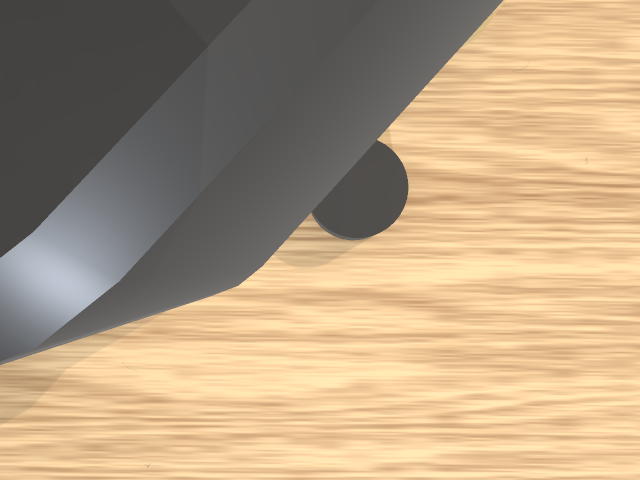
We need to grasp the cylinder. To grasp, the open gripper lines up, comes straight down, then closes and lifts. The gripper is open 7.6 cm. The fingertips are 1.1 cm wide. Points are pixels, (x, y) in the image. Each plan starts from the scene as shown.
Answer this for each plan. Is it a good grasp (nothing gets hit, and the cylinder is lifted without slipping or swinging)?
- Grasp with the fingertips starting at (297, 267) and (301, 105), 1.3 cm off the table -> No.
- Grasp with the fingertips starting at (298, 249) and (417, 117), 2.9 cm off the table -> No.
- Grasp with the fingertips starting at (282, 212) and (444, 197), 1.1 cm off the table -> Yes.
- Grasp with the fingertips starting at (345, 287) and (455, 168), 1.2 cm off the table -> No.
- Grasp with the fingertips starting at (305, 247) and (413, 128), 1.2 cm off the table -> Yes.
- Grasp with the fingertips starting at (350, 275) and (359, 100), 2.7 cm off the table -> No.
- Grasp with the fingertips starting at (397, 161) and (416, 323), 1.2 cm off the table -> No.
